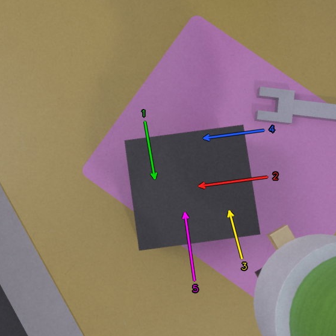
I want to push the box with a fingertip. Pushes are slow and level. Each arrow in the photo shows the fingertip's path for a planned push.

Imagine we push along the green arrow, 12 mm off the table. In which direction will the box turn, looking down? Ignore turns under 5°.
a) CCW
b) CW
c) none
a
